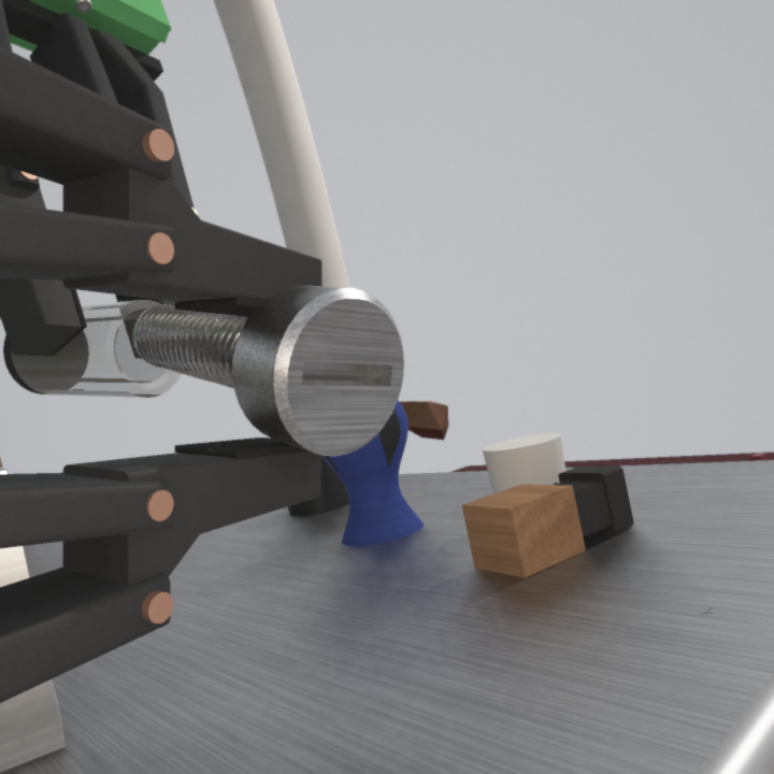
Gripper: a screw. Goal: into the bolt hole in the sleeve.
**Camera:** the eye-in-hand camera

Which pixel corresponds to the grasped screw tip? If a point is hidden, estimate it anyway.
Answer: x=161, y=335
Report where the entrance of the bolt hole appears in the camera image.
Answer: x=148, y=348
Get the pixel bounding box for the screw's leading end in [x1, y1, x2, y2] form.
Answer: [133, 306, 187, 364]
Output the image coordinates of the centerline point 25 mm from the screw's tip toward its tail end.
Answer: x=212, y=346
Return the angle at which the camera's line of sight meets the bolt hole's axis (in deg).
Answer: 38.3 degrees
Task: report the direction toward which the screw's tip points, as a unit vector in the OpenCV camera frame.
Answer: [-0.69, -0.15, 0.71]
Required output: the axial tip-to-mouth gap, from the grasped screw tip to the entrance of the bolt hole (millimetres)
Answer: 6.5 mm
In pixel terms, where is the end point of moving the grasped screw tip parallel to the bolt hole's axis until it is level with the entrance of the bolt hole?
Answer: x=144, y=336
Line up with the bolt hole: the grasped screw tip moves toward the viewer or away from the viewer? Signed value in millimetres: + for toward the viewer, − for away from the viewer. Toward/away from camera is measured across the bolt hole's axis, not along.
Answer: -1.0
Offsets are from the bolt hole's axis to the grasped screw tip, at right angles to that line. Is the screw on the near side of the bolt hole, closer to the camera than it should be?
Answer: Yes
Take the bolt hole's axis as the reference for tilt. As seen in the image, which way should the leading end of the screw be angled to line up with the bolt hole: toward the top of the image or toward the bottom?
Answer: bottom
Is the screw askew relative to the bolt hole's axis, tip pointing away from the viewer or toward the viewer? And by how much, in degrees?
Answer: Away, 13.3 degrees
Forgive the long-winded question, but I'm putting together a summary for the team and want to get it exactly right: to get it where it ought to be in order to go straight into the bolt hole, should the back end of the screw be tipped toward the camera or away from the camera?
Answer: Away
